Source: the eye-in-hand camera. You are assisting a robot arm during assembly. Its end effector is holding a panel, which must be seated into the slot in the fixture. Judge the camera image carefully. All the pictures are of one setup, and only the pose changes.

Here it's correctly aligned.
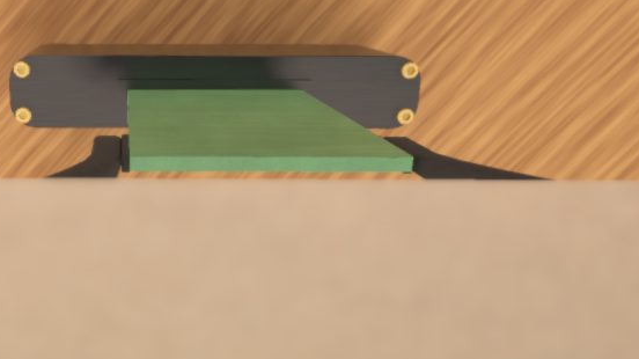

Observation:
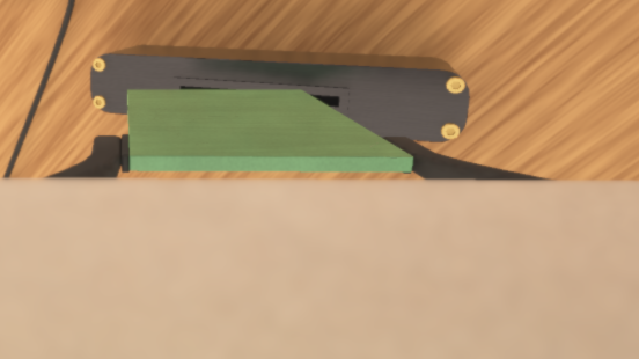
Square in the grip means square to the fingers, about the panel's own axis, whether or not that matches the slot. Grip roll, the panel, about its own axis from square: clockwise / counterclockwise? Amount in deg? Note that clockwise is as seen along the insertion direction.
0.0°
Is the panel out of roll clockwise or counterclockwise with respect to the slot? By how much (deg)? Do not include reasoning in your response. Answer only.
0.0°
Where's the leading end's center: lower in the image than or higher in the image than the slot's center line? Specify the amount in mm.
Higher, 5.4 mm
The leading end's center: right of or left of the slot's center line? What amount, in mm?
Left, 10.8 mm

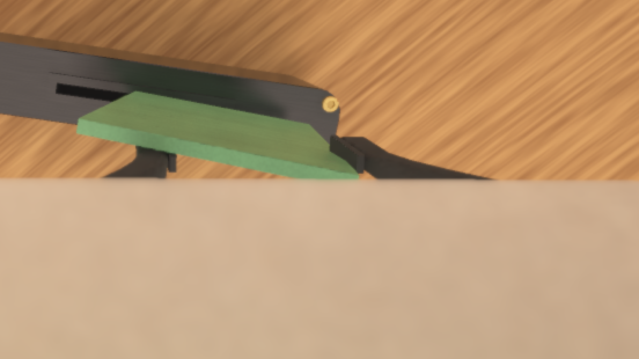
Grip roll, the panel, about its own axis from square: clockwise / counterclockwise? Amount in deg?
Clockwise, 9.8°
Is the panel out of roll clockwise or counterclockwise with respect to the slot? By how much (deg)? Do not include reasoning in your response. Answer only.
Clockwise, 1.2°
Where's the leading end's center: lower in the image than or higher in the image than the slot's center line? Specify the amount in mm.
Lower, 3.4 mm
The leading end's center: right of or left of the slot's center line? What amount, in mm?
Right, 30.8 mm

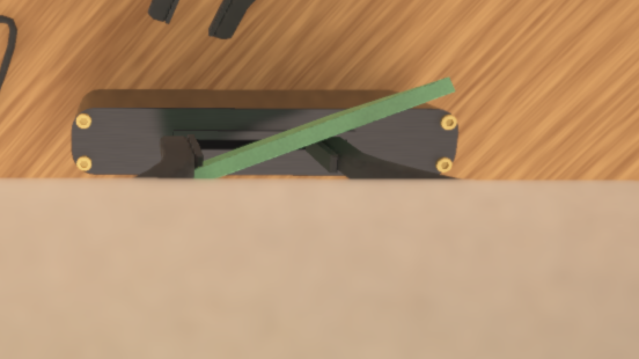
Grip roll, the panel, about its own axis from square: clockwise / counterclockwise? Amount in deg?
Counterclockwise, 20.0°
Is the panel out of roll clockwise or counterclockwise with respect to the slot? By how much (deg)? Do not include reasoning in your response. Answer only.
Counterclockwise, 20.4°
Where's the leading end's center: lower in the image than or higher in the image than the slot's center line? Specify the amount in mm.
Higher, 2.2 mm
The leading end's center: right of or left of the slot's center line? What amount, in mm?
Left, 8.0 mm

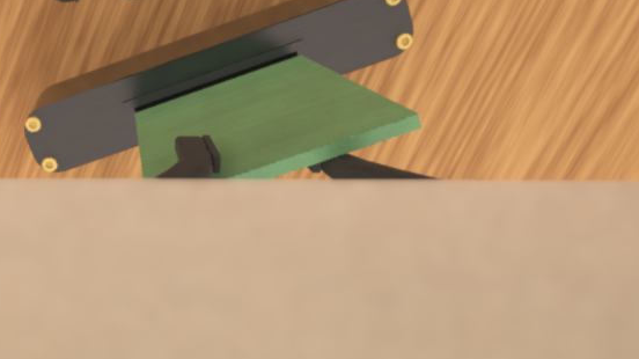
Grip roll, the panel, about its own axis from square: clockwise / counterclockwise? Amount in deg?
Counterclockwise, 19.9°
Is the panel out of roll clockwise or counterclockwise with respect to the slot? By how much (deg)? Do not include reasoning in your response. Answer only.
0.0°
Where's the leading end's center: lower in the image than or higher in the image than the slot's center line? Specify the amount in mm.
Lower, 0.1 mm
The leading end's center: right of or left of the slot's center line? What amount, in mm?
Left, 0.2 mm

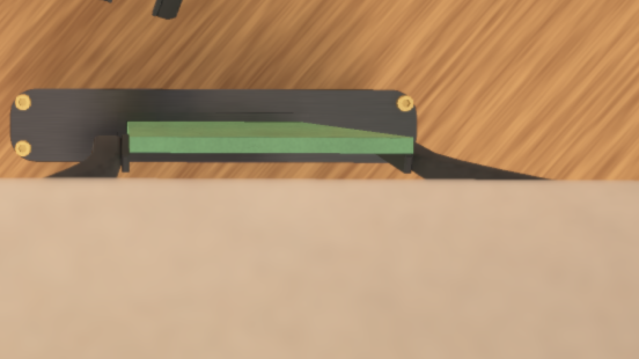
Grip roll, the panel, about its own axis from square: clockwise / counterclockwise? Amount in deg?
0.0°
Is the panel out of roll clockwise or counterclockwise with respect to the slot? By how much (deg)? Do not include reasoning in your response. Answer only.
0.0°
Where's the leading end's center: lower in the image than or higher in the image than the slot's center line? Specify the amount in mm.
Higher, 0.2 mm
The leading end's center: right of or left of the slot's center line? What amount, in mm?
Right, 0.2 mm

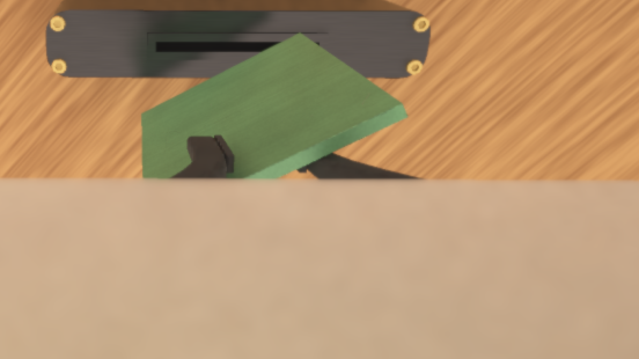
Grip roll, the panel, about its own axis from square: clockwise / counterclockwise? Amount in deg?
Counterclockwise, 28.7°
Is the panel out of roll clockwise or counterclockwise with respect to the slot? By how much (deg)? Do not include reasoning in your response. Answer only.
Counterclockwise, 28.7°
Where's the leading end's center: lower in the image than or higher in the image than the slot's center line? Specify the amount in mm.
Lower, 7.2 mm
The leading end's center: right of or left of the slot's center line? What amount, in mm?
Left, 10.0 mm

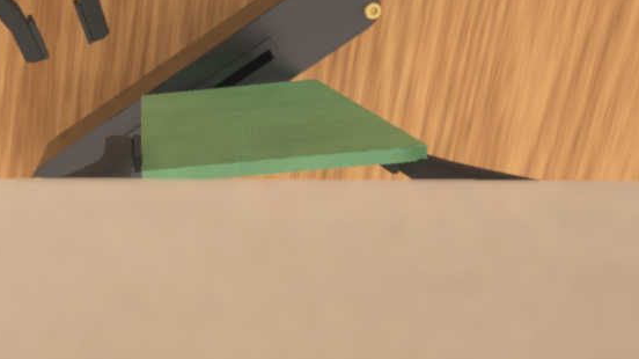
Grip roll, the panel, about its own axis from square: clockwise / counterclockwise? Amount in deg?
Counterclockwise, 6.1°
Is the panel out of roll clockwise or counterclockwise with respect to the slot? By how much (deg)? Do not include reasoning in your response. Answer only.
Clockwise, 29.1°
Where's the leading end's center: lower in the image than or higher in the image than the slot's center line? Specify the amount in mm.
Higher, 5.5 mm
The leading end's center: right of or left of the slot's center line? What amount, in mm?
Right, 9.8 mm
